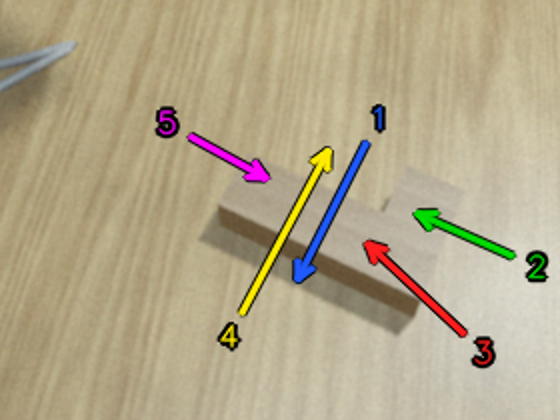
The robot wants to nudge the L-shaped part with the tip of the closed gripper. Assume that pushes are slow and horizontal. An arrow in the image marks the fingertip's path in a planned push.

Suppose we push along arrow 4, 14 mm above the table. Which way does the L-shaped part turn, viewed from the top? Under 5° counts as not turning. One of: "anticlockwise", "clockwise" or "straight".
clockwise
